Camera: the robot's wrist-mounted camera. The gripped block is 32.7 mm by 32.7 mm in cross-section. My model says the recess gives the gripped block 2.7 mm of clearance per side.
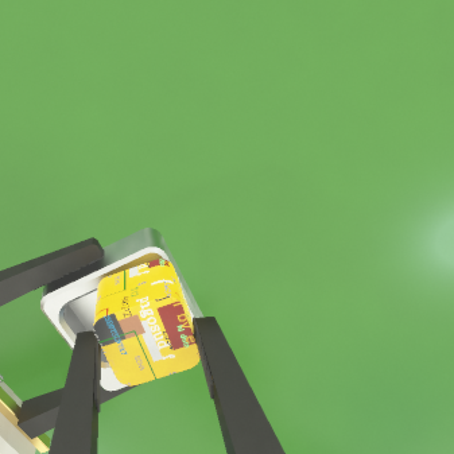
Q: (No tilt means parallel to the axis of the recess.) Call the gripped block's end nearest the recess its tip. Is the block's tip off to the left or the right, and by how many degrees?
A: The right, 1.6°

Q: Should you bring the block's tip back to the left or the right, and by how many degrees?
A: The left, 1.6°

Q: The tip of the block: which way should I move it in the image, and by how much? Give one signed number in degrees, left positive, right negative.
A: 1.6°

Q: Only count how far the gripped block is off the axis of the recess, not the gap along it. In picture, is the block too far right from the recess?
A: Yes

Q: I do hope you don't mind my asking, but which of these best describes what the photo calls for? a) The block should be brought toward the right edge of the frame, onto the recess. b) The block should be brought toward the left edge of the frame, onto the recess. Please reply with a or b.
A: b

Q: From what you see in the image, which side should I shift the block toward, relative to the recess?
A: The left

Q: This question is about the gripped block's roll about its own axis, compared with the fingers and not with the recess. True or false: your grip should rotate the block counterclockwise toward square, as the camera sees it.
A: False

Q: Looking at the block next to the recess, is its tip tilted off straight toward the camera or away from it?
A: Its tip is tilted off away from the camera.

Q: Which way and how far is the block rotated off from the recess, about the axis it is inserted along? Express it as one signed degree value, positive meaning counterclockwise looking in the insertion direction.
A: -6.3°

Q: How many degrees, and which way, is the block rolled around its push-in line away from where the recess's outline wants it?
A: 6.3° clockwise.

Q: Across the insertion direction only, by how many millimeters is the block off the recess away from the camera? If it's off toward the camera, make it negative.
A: -13.9 mm

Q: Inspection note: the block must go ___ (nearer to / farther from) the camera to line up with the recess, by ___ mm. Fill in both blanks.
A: Farther from, 13.9 mm

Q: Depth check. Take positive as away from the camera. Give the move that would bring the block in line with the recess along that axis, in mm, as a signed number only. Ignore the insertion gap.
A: +13.9
